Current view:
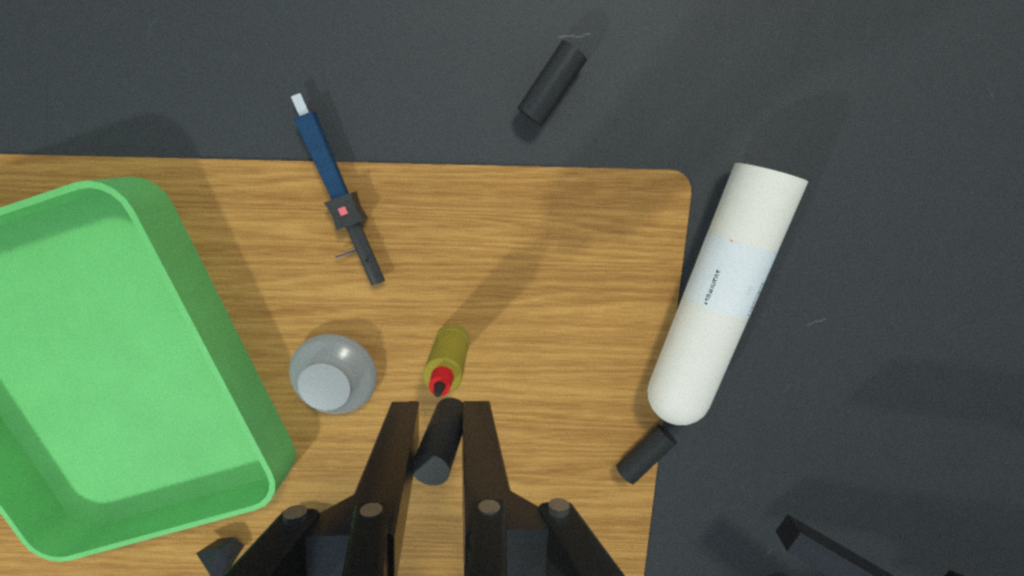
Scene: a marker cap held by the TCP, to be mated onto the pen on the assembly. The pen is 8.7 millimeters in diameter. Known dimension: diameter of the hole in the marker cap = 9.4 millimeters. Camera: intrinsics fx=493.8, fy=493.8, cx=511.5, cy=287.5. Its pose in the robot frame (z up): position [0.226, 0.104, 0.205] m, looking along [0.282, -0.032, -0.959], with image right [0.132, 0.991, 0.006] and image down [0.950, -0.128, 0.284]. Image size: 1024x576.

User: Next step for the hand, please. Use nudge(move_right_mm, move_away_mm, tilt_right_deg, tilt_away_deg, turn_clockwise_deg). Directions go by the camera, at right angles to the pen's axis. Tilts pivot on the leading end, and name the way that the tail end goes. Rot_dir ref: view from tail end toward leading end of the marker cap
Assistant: nudge(-6.4, -3.6, 5, -8, 0)
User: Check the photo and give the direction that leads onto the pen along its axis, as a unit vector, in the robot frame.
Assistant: [0.00, 0.00, -1.00]
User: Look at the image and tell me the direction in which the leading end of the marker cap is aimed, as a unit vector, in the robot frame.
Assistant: [-0.09, 0.14, -0.99]
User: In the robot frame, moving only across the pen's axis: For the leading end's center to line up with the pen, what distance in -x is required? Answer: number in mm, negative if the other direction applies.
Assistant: 5.7
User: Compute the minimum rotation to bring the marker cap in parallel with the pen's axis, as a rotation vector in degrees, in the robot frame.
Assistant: [-8, -5, 0]
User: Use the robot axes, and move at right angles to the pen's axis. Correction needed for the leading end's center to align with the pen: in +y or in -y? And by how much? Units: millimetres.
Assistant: 4.6 mm -y
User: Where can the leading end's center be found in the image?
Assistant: (452, 411)
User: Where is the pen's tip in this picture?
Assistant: (437, 393)
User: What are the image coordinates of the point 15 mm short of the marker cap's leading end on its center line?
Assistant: (441, 439)
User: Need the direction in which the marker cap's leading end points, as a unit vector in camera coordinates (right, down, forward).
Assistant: [0.12, -0.38, 0.92]
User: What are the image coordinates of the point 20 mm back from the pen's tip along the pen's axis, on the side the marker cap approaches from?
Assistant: (428, 425)
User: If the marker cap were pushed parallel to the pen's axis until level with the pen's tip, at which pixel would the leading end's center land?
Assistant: (453, 406)
